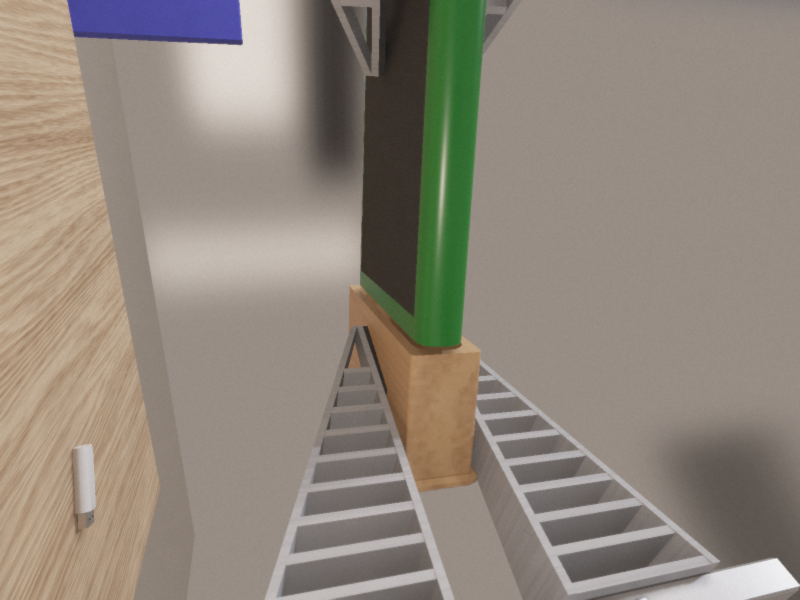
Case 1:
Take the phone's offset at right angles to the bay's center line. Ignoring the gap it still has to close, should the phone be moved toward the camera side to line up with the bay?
No

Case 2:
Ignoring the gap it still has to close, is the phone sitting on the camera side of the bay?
Yes

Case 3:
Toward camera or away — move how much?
4.8 mm away from the camera.
